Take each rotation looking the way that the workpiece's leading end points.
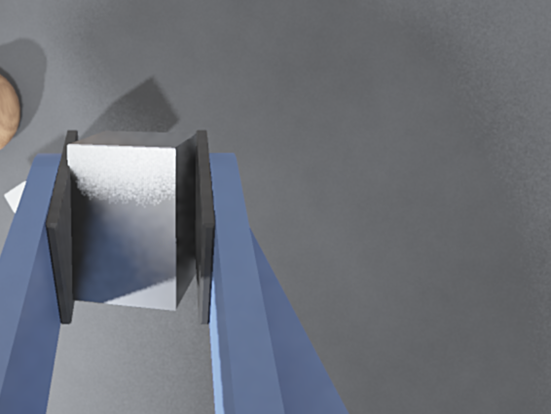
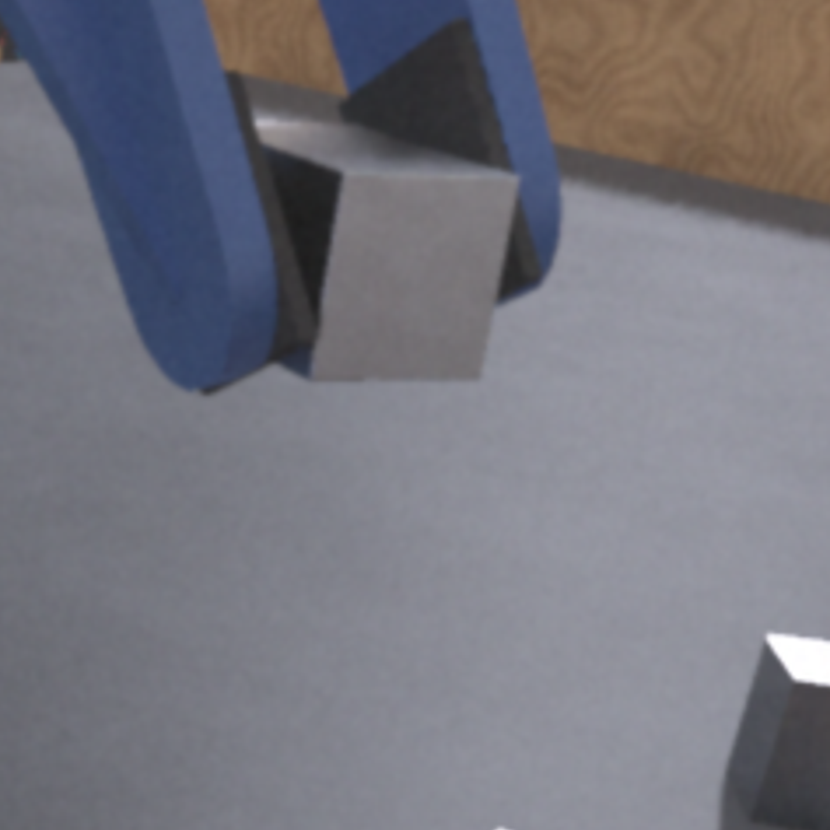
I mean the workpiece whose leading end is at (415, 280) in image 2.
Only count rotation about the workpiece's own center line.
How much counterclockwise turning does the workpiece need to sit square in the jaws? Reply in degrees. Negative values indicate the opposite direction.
-14
